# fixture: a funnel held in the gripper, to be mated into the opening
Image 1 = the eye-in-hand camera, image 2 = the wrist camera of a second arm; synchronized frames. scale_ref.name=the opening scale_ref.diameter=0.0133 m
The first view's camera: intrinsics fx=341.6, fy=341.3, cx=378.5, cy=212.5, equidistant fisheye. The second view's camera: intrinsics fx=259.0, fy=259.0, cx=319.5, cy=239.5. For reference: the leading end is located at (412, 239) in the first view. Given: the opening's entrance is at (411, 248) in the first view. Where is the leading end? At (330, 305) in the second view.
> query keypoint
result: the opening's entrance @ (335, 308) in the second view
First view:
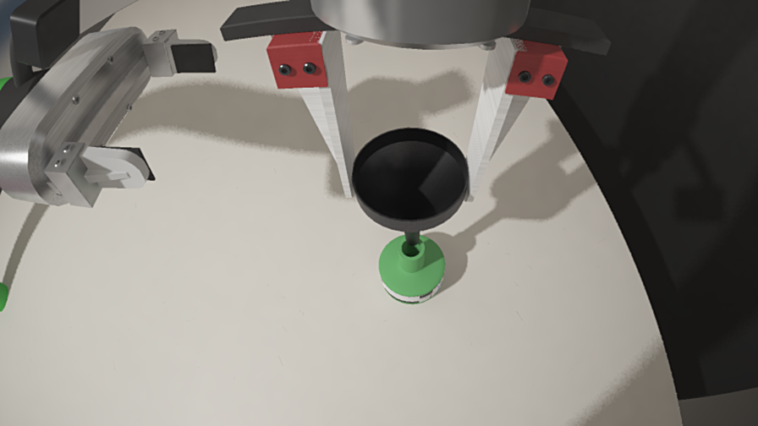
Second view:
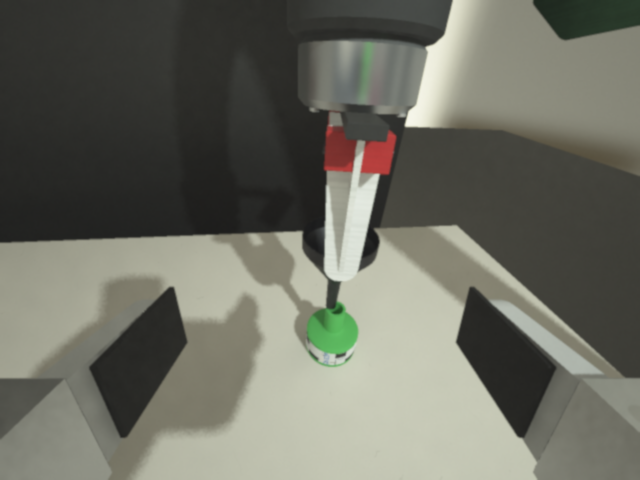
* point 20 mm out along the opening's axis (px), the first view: (410, 234)
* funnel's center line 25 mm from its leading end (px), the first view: (411, 221)
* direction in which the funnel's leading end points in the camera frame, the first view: [0.10, 0.50, 0.86]
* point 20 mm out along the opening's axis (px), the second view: (338, 293)
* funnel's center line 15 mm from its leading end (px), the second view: (332, 294)
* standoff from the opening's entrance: 2.5 mm
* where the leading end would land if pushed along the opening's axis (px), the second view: (330, 307)
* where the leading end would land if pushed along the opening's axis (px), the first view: (412, 241)

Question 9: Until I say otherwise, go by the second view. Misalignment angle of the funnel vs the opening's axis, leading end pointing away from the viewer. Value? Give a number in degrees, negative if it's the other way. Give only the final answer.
0
